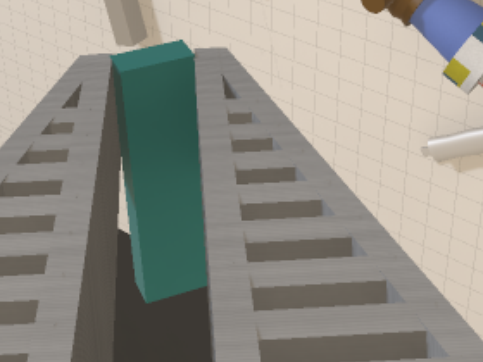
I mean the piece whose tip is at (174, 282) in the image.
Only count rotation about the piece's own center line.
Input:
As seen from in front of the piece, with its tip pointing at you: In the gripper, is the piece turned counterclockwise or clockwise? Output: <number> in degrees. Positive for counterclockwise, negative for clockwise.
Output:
-18
